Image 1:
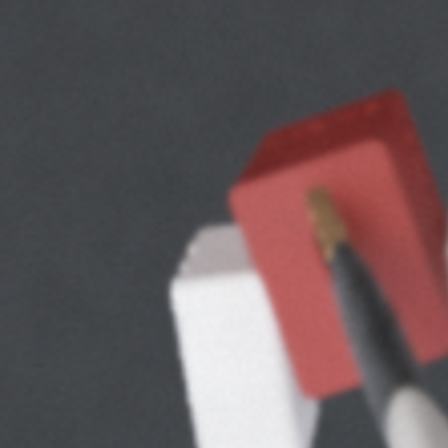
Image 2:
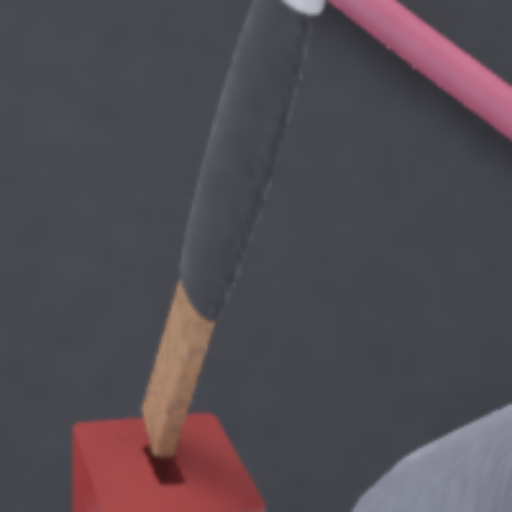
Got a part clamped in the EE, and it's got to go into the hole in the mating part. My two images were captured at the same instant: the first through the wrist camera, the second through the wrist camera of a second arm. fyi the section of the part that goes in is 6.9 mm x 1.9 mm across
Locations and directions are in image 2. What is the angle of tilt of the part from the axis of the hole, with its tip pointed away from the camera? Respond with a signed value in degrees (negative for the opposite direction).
10

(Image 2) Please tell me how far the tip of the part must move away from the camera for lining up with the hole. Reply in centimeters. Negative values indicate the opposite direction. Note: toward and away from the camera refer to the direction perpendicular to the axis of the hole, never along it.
-0.40

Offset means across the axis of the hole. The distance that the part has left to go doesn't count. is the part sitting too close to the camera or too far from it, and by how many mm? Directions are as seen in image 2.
too far from the camera, 4.0 mm

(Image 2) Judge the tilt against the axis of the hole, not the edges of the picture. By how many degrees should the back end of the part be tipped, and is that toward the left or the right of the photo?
13°, toward the left.

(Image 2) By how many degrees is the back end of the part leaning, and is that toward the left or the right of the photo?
13°, toward the right.
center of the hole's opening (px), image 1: [342, 270]
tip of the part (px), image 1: [326, 224]
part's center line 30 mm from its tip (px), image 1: [397, 388]
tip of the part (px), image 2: [157, 432]
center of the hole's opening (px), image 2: [164, 463]
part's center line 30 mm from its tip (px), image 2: [250, 122]
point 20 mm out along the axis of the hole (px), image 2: [168, 235]
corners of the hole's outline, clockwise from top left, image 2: [142, 445], [167, 443], [187, 482], [160, 485]
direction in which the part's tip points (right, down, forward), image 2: [-0.24, 0.87, 0.44]
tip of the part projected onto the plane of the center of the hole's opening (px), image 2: [157, 442]
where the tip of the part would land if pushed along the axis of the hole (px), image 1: [328, 222]

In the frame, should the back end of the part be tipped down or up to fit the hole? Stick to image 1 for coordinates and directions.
up

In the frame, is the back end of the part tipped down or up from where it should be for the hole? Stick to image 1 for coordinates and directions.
down

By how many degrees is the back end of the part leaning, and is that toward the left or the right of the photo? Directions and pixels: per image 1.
14°, toward the right.

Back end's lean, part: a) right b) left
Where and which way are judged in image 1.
a
